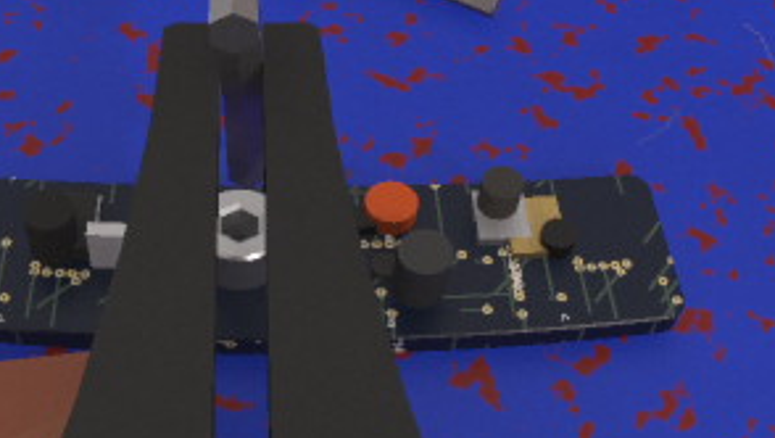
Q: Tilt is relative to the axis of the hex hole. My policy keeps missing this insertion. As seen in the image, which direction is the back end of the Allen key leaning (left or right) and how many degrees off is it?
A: Left, 2 degrees
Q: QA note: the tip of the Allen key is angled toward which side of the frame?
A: Right
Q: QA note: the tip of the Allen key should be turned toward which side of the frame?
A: Left
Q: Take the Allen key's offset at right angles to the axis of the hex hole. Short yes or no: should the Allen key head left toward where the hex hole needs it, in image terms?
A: Yes
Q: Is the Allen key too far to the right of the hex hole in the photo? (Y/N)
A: Y
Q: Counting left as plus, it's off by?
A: -0.9 mm
